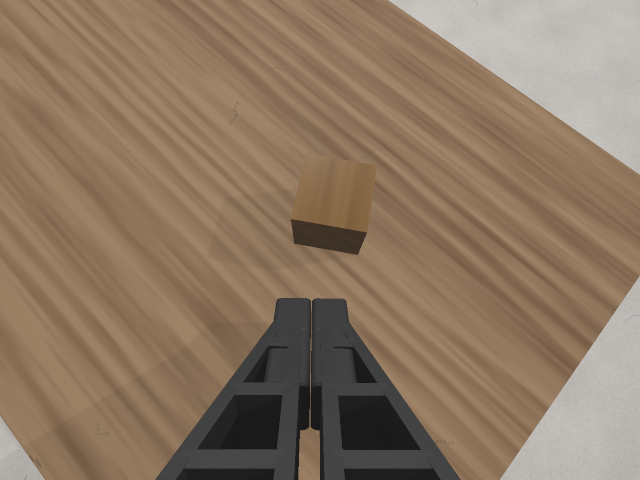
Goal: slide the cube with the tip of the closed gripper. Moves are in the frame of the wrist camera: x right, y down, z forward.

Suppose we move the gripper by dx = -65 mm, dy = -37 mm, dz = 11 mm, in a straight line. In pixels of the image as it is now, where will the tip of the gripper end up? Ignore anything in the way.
(116, 201)

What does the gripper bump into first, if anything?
Nothing
